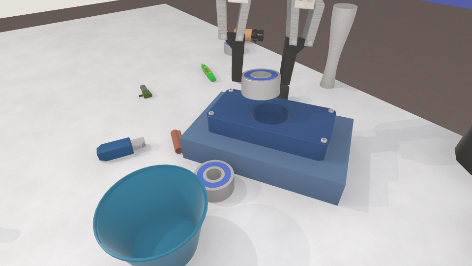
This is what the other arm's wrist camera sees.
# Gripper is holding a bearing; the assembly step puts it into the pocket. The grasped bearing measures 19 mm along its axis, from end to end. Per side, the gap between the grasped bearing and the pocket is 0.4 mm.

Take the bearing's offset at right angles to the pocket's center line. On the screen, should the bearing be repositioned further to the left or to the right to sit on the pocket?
It should be repositioned further to the right.
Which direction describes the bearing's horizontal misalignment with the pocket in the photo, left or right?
Left
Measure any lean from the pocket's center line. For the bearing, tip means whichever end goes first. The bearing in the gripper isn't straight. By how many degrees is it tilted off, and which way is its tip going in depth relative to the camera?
8°, tip toward the camera
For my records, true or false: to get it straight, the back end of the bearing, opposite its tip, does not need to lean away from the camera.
True
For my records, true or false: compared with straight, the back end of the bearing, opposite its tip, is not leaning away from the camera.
False
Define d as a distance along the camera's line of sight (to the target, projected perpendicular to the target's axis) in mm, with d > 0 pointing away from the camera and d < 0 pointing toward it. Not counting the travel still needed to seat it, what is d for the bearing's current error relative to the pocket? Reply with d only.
4.4
